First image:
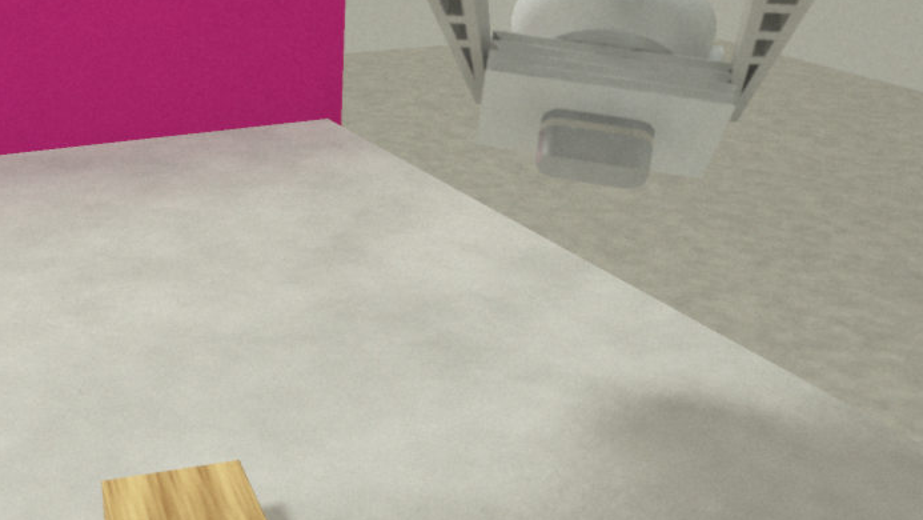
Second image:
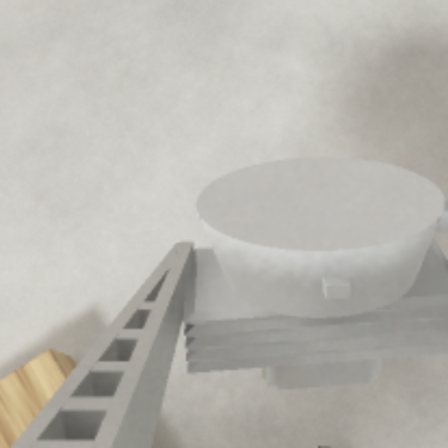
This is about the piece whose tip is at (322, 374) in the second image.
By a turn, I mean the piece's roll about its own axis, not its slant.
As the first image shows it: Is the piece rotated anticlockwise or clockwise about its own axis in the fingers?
clockwise

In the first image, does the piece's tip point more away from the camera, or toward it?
toward

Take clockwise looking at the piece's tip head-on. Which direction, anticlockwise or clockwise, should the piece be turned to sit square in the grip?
anticlockwise

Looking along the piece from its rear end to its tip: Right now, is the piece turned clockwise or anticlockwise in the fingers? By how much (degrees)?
anticlockwise, 8°

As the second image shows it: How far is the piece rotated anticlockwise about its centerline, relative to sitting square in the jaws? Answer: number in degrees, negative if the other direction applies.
8
